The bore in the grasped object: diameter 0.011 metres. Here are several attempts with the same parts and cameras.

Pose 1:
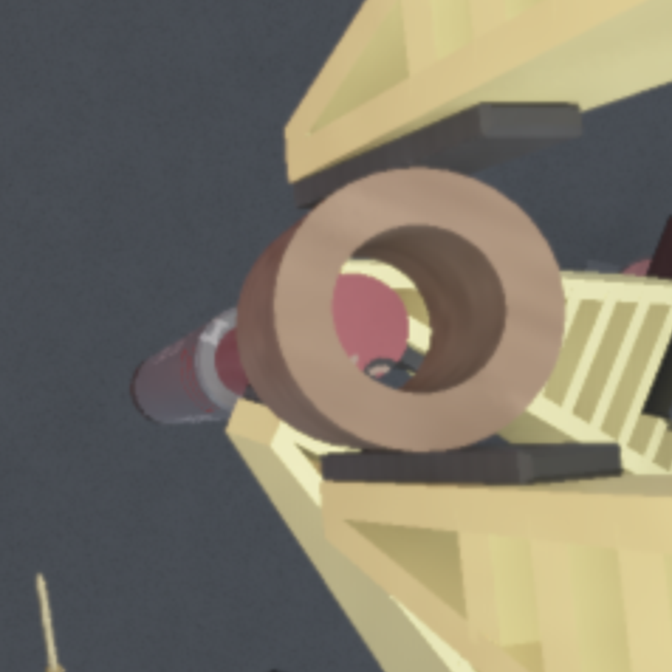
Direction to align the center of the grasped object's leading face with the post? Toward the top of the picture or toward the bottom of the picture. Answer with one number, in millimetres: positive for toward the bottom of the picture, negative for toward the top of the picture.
-2
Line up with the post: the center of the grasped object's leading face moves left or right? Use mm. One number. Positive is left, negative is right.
-5
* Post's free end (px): [353, 326]

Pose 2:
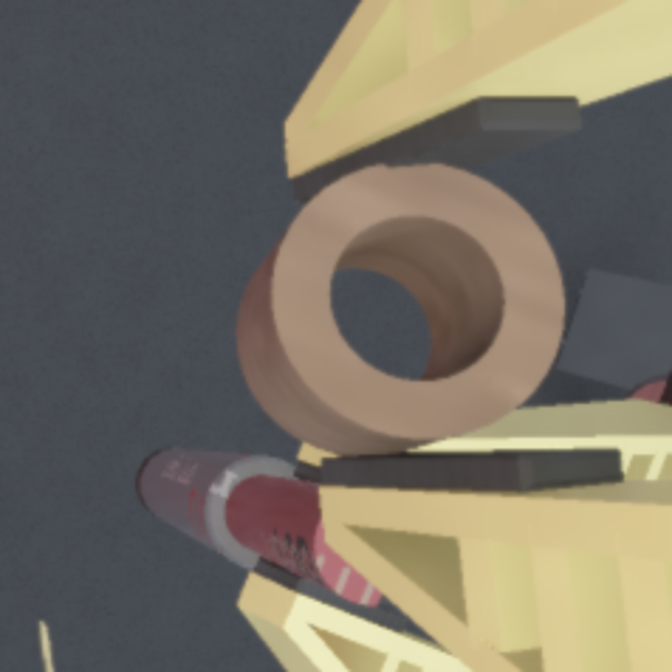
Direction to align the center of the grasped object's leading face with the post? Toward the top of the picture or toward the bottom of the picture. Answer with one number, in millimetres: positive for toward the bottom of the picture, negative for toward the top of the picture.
18
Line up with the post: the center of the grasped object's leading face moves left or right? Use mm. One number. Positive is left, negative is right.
-6
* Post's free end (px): [371, 548]

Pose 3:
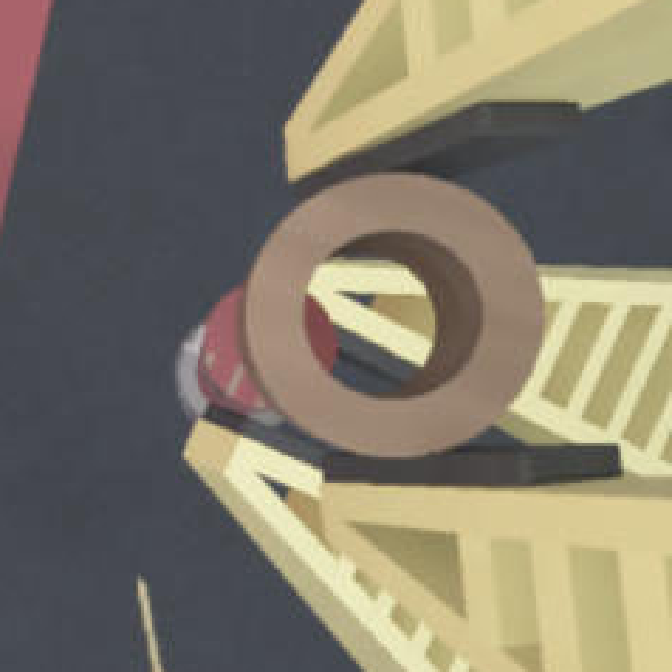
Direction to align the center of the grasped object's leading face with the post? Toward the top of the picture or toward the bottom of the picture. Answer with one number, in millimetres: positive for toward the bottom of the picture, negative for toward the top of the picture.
1
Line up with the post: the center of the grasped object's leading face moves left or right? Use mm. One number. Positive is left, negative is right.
7
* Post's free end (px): [269, 344]

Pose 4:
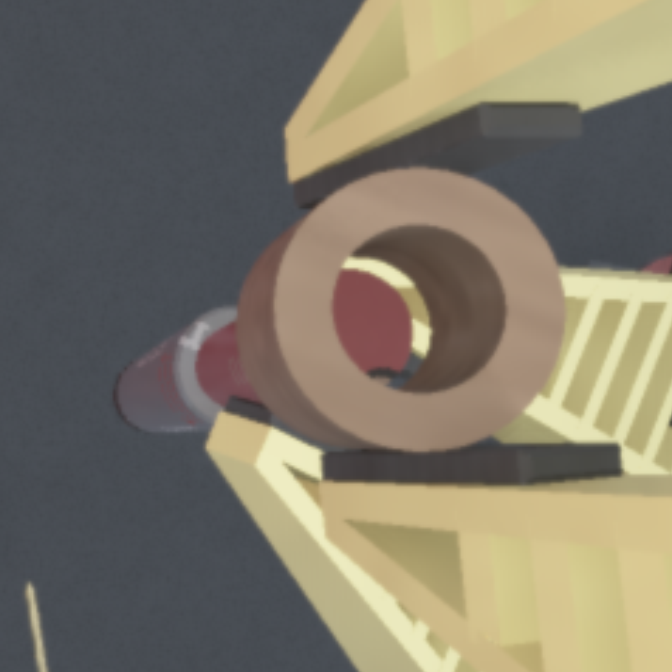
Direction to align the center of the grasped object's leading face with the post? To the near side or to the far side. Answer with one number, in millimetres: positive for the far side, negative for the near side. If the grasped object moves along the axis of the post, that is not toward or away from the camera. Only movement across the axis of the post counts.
0
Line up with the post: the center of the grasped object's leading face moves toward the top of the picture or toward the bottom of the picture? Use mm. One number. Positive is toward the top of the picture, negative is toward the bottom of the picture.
0
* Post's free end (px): [347, 331]

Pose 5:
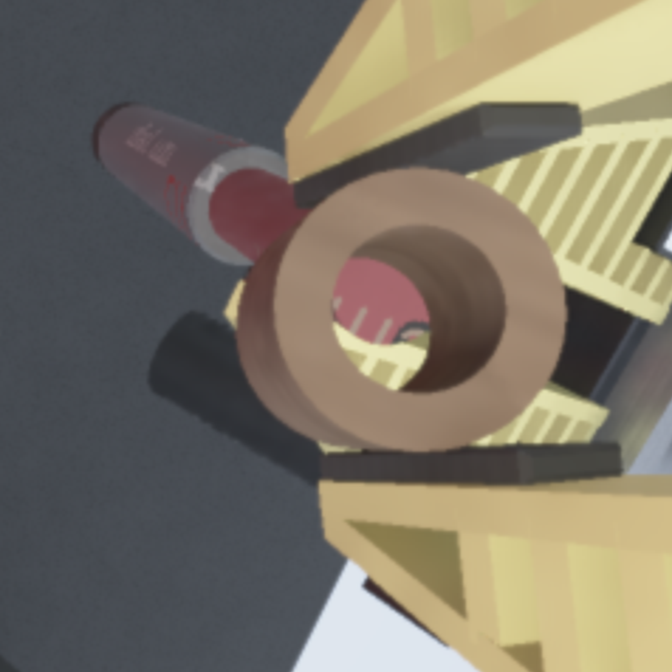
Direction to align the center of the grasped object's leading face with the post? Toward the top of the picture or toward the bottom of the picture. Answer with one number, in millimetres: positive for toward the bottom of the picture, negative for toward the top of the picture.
-1
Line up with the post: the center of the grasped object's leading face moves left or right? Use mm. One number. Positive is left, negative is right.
-7
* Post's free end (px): [390, 288]

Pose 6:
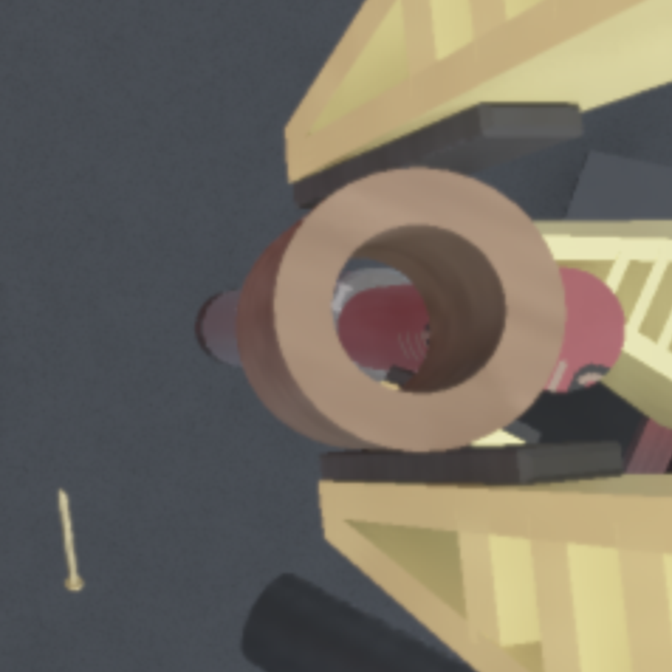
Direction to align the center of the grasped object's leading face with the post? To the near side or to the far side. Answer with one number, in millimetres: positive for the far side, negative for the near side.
18
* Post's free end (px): [562, 329]

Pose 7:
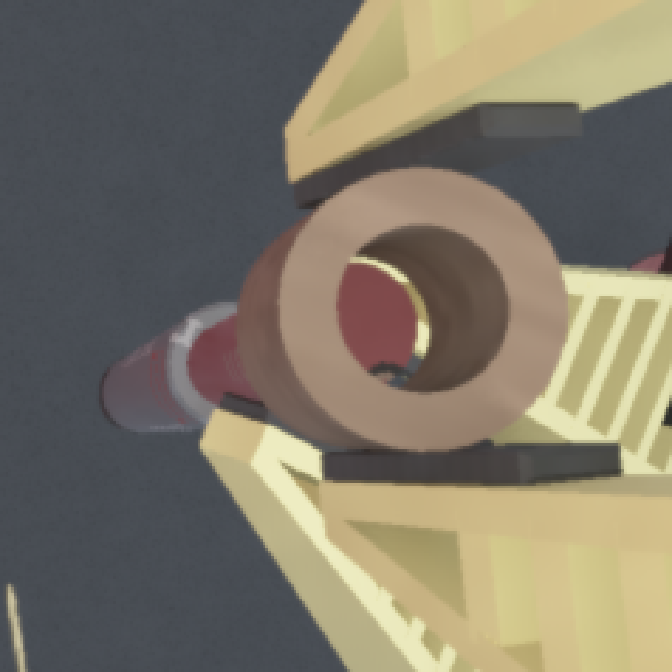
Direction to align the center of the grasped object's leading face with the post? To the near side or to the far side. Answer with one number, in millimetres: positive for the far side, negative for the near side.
0
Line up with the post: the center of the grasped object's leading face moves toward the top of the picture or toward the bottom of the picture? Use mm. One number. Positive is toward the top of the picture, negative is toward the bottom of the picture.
0
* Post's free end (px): [351, 325]

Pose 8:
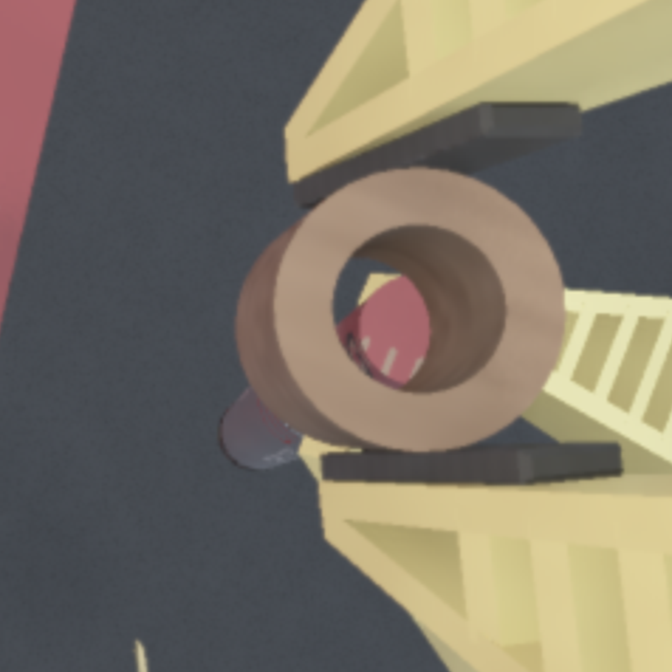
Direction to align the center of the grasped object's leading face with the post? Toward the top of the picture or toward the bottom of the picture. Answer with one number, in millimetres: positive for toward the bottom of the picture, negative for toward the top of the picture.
-2
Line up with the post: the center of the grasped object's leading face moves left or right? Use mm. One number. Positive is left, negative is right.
-8
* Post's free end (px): [418, 329]
